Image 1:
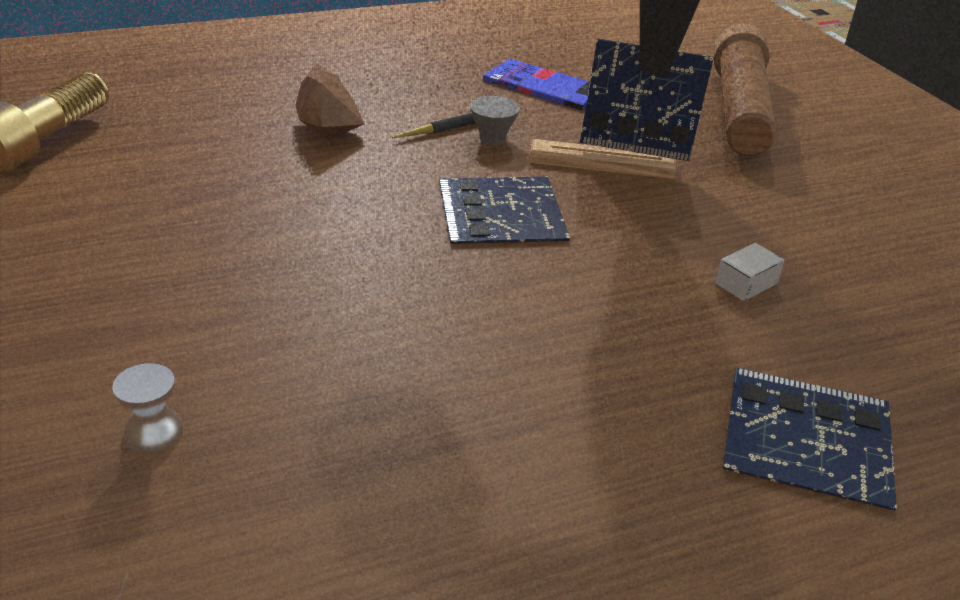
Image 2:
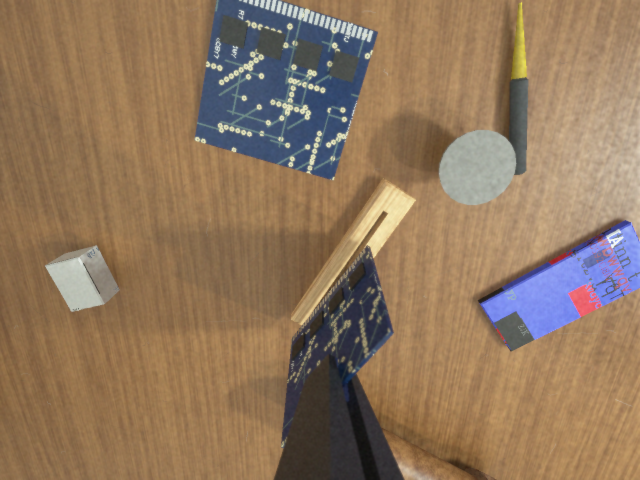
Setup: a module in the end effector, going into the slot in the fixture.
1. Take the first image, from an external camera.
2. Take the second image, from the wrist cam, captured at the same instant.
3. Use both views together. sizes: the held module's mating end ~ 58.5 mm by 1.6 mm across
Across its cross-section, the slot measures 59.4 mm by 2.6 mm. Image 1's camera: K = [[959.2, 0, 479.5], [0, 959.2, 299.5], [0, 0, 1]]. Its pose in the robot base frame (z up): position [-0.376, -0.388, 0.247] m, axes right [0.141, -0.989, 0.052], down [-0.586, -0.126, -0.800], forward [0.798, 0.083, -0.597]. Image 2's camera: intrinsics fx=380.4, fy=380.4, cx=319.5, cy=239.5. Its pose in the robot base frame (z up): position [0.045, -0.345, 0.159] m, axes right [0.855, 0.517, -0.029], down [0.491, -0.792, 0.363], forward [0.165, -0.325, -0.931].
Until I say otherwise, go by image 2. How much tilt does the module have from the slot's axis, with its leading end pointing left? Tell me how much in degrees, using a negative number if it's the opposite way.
1
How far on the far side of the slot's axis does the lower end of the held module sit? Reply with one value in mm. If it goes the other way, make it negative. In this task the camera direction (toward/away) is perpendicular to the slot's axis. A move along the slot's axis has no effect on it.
12.0
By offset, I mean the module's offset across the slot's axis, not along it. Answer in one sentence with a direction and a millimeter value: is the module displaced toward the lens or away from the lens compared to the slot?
It is displaced 12.0 mm away from the lens.
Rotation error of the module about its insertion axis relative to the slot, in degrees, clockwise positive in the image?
+3
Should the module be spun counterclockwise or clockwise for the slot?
Counterclockwise
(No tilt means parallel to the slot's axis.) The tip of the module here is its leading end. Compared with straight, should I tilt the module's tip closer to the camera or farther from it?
Farther from the camera.
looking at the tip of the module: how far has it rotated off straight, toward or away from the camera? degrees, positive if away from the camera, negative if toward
-4°
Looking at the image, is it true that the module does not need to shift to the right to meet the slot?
No
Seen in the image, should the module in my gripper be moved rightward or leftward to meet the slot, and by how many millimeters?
Rightward, 8.4 mm
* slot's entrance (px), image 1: (606, 152)
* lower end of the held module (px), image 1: (634, 151)
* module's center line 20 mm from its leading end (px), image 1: (641, 116)
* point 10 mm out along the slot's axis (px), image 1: (608, 135)
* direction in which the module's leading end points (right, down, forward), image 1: [-0.10, 0.83, 0.55]
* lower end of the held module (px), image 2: (328, 294)
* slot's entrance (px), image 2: (346, 267)
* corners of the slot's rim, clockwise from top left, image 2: (383, 210), (388, 213), (314, 317), (310, 315)
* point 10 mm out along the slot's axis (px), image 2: (347, 277)
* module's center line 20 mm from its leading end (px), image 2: (329, 322)
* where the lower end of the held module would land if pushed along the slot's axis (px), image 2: (328, 291)
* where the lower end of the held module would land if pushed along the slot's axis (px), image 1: (633, 156)
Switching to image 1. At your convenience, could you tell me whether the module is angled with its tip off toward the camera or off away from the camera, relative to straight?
Toward
